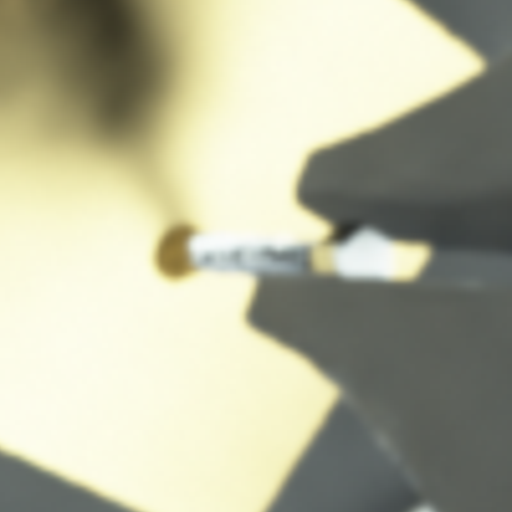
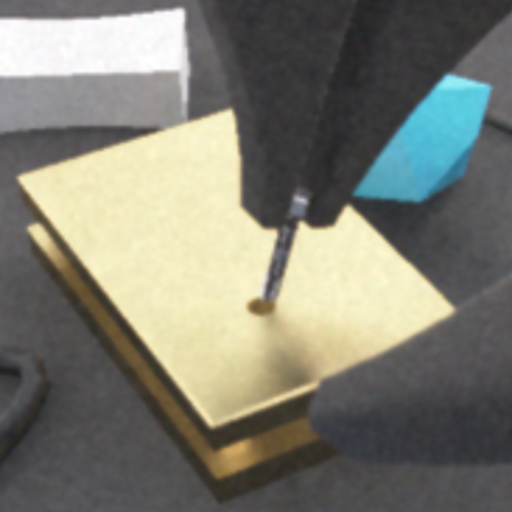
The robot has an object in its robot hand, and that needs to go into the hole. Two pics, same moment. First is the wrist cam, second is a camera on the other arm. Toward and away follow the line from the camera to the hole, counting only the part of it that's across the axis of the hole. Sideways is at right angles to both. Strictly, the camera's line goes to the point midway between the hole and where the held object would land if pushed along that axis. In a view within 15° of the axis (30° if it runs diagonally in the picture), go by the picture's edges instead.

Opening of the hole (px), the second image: (261, 306)
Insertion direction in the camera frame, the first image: [-0.52, -0.29, 0.81]
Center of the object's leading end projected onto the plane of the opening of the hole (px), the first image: (195, 245)
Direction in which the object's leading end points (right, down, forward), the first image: [-0.66, 0.00, 0.75]
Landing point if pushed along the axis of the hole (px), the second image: (269, 306)
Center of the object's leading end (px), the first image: (206, 253)
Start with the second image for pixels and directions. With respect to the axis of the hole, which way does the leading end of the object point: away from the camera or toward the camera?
Toward
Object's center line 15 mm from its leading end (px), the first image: (343, 263)
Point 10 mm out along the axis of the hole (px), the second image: (257, 250)
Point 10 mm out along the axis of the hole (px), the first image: (244, 303)
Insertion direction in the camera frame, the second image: [0.02, 0.70, 0.71]
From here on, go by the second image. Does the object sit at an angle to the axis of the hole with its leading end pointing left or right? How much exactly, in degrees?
Left, 17°
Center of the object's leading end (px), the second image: (268, 297)
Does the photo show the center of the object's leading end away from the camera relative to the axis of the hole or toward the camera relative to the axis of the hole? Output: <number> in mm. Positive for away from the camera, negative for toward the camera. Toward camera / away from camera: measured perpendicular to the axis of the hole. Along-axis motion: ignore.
-0.2
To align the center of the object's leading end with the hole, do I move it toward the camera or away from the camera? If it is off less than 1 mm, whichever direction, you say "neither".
neither
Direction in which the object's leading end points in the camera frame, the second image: [-0.26, 0.79, 0.56]
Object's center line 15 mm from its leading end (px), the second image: (294, 206)
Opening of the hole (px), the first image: (180, 253)
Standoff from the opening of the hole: 1.7 mm
